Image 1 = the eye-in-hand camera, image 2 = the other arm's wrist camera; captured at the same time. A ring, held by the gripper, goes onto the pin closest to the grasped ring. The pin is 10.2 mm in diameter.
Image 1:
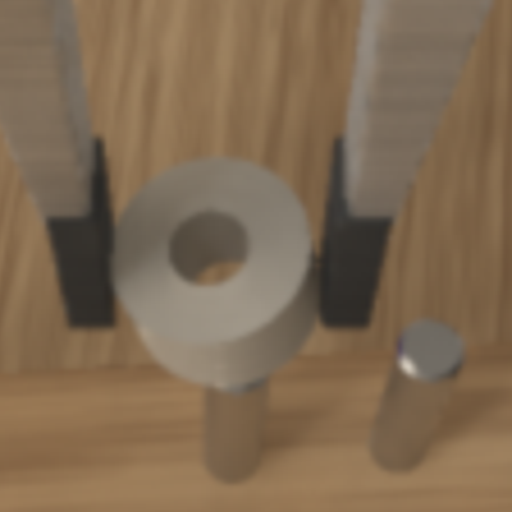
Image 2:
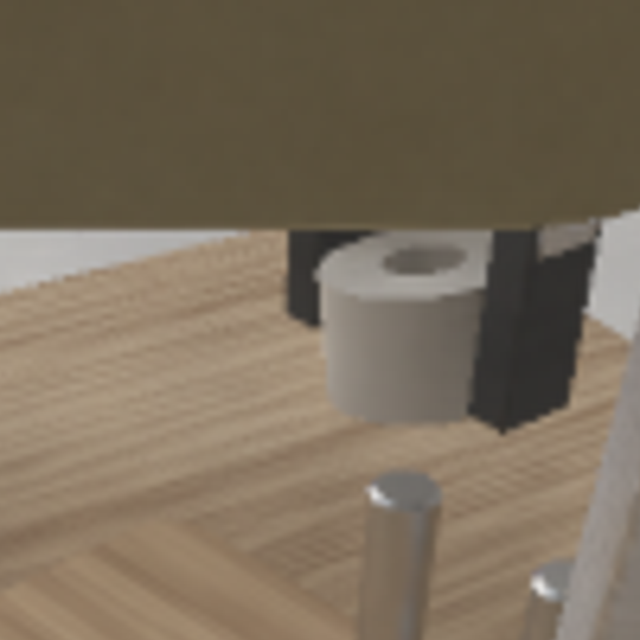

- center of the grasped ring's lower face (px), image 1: (228, 297)
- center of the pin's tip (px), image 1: (238, 359)
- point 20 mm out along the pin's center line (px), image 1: (242, 299)
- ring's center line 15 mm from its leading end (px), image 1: (210, 251)
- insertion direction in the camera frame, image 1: [-0.01, 0.43, 0.90]
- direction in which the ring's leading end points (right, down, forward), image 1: [0.16, 0.39, 0.91]
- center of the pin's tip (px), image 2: (406, 486)
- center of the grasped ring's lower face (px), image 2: (429, 385)
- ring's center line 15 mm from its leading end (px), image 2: (423, 269)
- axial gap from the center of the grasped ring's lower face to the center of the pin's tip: 12.7 mm
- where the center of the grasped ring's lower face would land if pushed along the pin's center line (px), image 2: (418, 471)
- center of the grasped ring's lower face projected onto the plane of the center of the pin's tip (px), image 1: (226, 335)
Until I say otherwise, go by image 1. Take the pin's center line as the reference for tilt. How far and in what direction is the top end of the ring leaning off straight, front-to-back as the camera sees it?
3.2° toward the camera
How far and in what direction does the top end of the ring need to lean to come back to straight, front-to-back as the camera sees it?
3.2° away from the camera
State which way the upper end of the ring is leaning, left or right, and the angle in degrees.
Left, 10.1 degrees
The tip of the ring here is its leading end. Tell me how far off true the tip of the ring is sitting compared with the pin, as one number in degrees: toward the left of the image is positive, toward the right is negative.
-10.1°
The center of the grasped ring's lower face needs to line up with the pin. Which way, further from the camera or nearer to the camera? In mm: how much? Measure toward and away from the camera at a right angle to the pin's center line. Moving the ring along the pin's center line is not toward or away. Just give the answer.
nearer, 3.9 mm
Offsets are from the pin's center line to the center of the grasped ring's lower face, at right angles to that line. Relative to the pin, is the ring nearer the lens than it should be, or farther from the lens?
Farther
